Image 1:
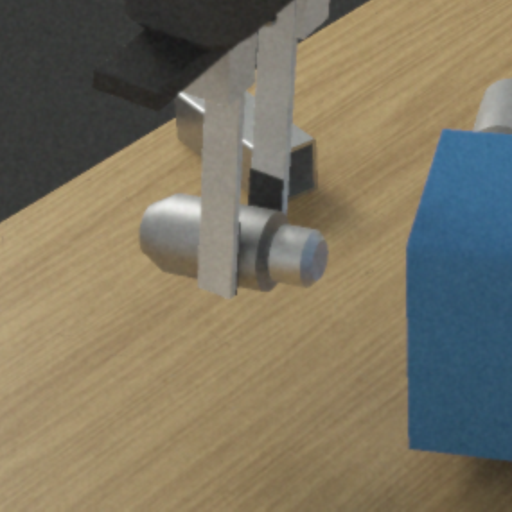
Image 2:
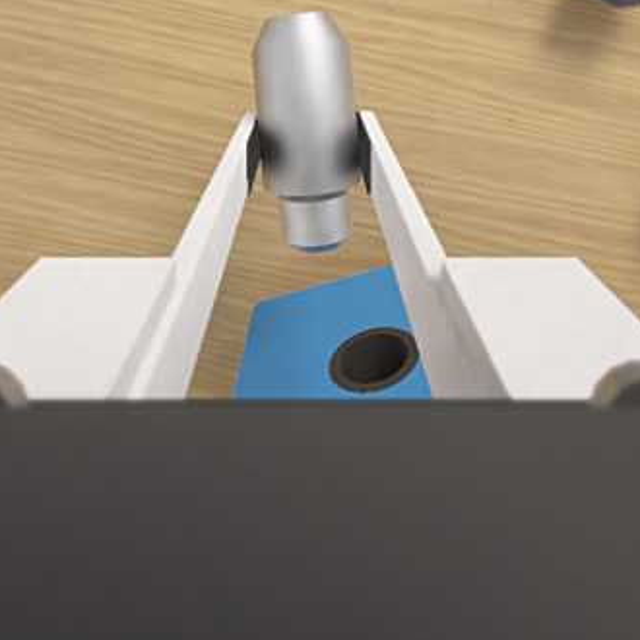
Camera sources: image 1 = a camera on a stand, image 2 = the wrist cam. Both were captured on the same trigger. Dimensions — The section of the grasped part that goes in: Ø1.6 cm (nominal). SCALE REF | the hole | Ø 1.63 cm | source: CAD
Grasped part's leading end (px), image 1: (320, 260)
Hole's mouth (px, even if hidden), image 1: (428, 259)
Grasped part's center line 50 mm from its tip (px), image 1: (155, 229)
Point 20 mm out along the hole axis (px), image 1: (355, 252)
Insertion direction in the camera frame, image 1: [0.98, 0.08, -0.19]
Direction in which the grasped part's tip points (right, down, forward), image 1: [0.92, 0.13, -0.37]
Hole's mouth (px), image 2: (373, 357)
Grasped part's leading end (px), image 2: (317, 243)
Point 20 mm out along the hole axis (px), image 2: (349, 274)
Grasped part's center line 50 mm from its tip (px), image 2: (298, 23)
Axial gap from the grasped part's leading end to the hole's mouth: 0.0289 m
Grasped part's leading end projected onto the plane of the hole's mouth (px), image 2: (353, 362)
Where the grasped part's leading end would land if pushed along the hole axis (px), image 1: (425, 270)

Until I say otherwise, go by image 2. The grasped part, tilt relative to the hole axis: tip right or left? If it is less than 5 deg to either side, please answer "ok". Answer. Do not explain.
Left

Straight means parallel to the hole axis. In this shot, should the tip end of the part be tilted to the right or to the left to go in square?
It should be tilted to the right.

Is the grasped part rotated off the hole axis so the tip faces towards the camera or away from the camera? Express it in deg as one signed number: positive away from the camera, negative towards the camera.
-1.4

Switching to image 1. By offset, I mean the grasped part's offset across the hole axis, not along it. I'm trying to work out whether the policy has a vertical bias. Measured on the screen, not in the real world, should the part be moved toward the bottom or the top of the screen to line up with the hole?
Top

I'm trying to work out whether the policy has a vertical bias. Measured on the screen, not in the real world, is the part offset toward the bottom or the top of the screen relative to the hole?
Bottom

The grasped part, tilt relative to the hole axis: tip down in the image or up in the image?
Down

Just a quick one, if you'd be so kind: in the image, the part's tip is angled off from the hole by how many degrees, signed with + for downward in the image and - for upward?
+4.6°
